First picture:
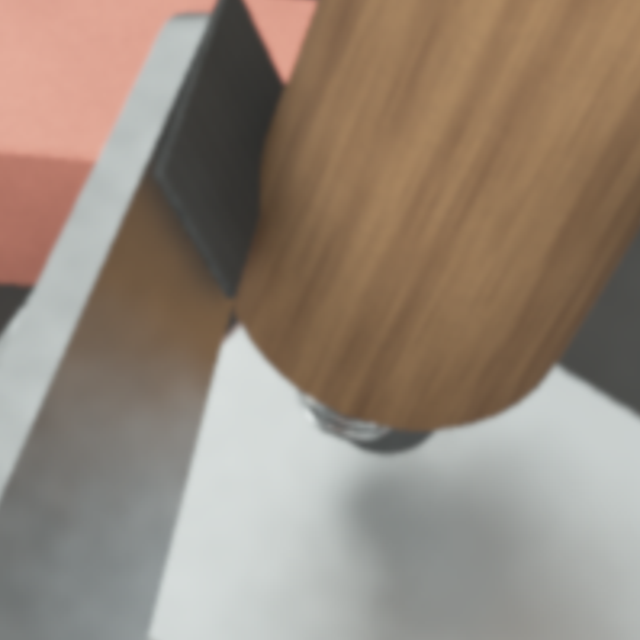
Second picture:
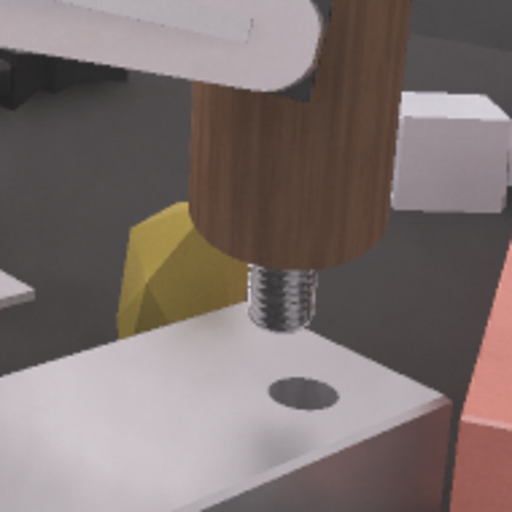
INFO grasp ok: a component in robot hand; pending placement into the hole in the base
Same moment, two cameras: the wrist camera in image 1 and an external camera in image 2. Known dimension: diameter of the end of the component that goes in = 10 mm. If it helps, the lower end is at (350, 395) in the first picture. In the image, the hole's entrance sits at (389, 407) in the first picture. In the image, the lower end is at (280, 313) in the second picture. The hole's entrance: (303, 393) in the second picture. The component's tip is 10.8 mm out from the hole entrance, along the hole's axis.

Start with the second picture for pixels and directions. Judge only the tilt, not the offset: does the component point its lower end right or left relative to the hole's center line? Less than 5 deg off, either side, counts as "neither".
neither
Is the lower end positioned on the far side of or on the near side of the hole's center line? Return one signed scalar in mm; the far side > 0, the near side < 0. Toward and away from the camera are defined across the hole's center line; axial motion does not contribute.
+3.1
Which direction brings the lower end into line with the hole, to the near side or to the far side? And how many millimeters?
near side, 3.1 mm
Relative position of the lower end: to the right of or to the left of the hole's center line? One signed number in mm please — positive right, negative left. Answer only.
-4.3
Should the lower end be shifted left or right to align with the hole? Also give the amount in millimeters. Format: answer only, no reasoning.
right, 4.3 mm
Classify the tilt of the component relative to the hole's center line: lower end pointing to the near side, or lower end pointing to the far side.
far side
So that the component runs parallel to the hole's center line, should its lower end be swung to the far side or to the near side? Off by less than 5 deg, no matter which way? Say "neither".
near side
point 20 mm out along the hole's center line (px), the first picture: (376, 300)
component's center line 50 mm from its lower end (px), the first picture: (518, 54)
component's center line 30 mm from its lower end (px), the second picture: (292, 144)
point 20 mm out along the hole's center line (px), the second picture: (314, 265)
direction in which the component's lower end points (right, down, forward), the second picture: [-0.03, 0.86, 0.50]
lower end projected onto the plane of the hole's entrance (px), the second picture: (274, 381)
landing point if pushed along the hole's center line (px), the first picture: (359, 450)
